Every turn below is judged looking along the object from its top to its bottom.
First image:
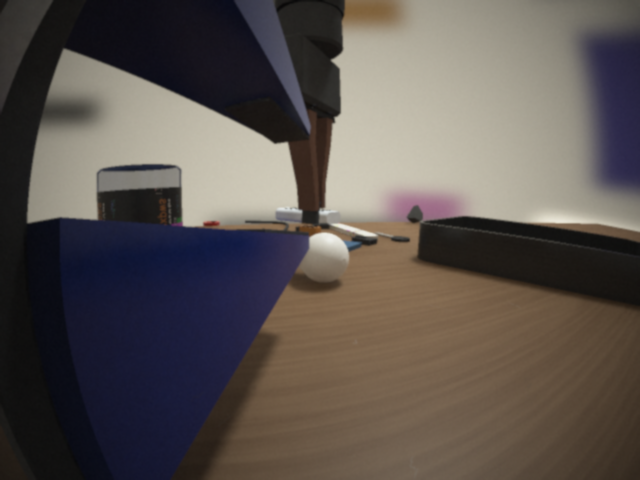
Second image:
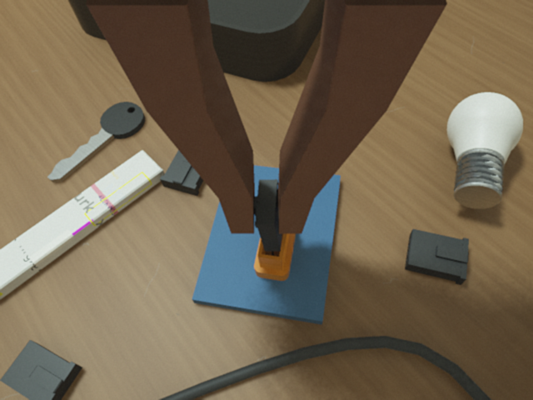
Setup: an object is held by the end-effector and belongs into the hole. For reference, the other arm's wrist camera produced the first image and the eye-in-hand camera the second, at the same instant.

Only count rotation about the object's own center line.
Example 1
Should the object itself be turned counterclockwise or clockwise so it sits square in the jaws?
counterclockwise
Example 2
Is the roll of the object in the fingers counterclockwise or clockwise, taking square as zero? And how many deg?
4° clockwise
